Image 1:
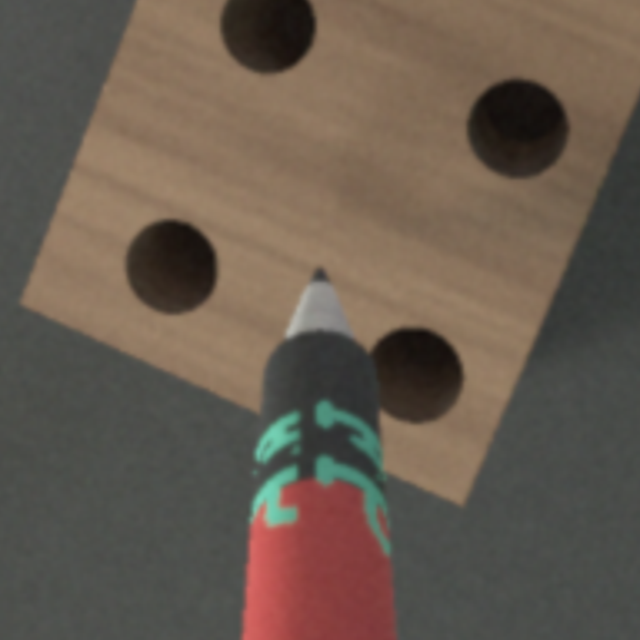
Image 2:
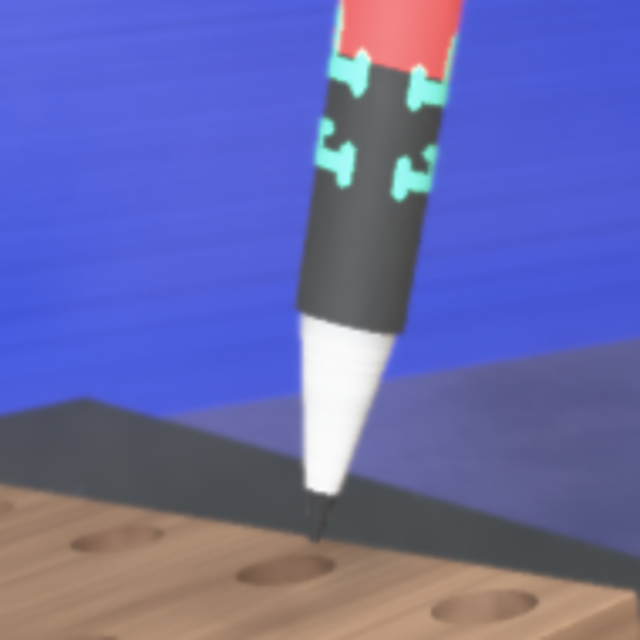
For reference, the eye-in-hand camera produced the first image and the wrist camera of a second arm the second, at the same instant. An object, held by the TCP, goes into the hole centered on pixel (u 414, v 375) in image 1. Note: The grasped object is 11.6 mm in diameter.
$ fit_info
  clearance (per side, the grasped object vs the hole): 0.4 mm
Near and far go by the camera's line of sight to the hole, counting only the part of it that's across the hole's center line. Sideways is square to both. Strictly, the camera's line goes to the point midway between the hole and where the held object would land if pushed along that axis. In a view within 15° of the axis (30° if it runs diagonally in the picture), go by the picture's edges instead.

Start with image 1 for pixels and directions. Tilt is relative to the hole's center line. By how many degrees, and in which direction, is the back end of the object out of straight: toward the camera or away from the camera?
10°, away from the camera
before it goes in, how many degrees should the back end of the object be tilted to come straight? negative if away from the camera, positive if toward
+10°
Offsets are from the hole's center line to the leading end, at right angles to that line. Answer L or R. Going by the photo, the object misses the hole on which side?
L
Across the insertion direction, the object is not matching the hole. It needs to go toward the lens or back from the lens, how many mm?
Back from the lens, 8.3 mm.
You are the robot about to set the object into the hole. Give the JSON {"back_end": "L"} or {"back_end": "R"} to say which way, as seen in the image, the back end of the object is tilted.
{"back_end": "R"}
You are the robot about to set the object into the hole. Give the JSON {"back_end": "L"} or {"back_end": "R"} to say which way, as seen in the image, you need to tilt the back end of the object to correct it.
{"back_end": "L"}
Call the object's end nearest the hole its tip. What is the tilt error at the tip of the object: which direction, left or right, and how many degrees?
Left, 16°
